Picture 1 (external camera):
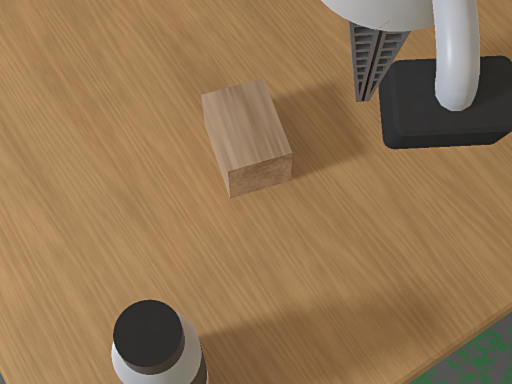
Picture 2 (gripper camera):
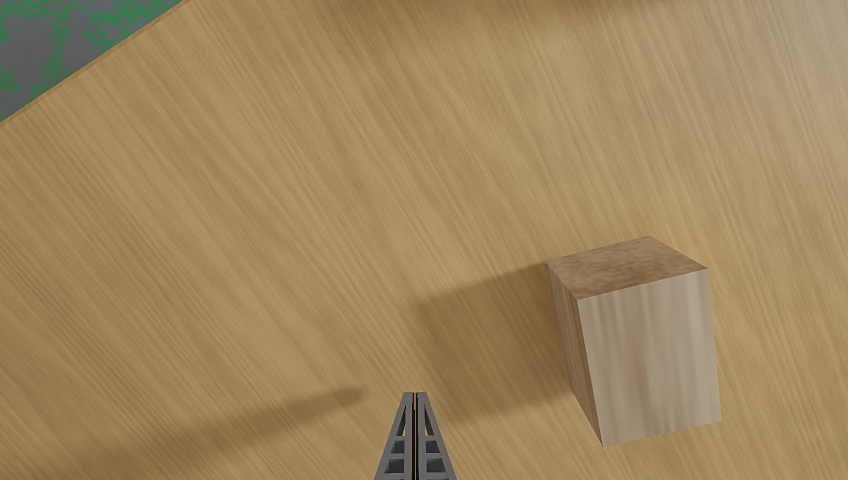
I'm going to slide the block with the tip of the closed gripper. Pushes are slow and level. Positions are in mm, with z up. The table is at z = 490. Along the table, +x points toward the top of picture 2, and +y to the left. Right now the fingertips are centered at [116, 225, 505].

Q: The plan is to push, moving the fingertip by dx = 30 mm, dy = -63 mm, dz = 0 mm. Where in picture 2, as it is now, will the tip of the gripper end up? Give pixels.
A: [610, 314]

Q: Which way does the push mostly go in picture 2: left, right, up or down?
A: right

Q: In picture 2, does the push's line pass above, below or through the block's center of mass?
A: Above it

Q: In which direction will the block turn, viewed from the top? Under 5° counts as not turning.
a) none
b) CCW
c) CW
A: c

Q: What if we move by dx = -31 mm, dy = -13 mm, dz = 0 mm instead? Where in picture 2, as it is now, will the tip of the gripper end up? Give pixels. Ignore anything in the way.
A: [451, 472]

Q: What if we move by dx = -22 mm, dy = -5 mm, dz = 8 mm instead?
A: [429, 469]

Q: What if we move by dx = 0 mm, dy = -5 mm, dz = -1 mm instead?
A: [429, 396]
